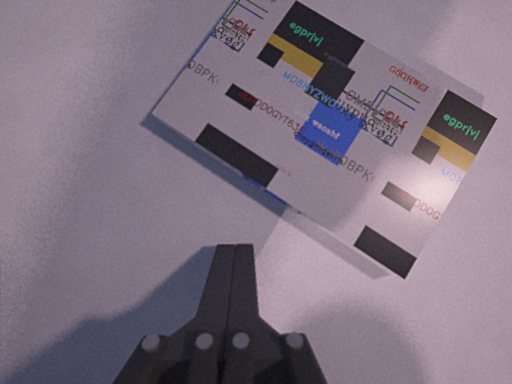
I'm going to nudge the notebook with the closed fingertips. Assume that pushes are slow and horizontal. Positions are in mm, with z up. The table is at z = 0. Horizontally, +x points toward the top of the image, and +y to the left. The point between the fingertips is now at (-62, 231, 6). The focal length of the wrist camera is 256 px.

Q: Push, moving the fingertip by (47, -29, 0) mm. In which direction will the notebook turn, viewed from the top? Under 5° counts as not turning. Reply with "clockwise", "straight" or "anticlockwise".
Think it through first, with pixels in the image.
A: The push goes from (235, 256) to (295, 159).
In the image, it goes mostly up.
The center of mass is at (320, 120).
The push's line passes through the center of mass.
Pushing up, through the center of mass, slides it with almost no turn.
Answer: straight

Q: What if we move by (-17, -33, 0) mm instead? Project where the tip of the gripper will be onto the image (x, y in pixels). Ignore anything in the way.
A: (307, 292)

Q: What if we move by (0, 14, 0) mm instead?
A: (205, 256)
